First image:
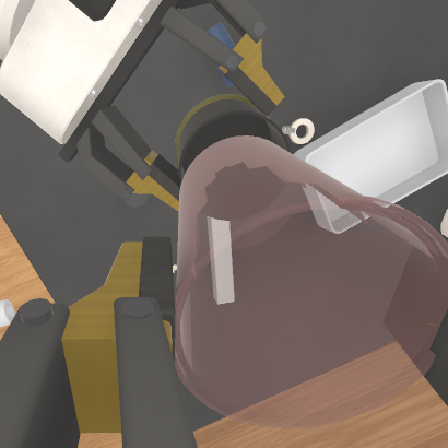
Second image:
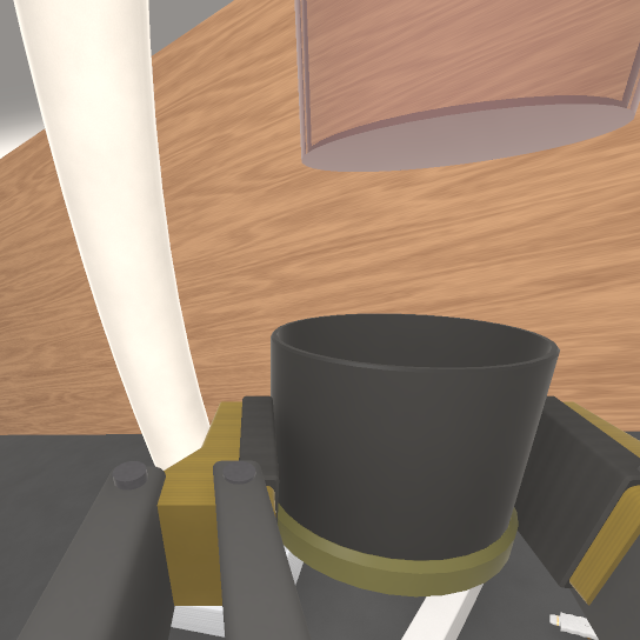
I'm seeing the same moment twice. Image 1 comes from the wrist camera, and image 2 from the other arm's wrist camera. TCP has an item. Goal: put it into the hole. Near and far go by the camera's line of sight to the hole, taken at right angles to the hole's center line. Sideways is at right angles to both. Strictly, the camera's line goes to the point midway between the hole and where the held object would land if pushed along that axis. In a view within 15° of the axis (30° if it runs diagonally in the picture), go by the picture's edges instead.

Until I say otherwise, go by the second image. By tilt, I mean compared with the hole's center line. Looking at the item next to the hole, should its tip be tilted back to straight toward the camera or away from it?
Its tip should be tilted back toward the camera.
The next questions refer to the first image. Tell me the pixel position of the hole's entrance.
(234, 170)
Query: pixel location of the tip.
(238, 197)
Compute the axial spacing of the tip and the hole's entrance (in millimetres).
29 mm
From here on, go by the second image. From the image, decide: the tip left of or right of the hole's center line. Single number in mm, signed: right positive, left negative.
3
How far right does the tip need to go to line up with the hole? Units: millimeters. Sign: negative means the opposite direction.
-3
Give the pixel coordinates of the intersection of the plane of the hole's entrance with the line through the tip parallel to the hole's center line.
(417, 334)
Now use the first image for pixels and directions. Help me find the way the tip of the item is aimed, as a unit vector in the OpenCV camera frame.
[0.00, -0.48, 0.88]
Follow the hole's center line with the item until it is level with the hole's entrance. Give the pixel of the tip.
(228, 173)
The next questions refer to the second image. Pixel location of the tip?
(444, 148)
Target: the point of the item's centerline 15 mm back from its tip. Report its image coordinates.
(459, 22)
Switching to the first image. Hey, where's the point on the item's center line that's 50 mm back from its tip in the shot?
(271, 260)
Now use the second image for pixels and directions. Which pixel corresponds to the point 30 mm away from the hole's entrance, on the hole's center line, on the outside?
(425, 144)
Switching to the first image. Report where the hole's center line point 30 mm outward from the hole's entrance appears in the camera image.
(246, 194)
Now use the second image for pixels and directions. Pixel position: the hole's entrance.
(401, 333)
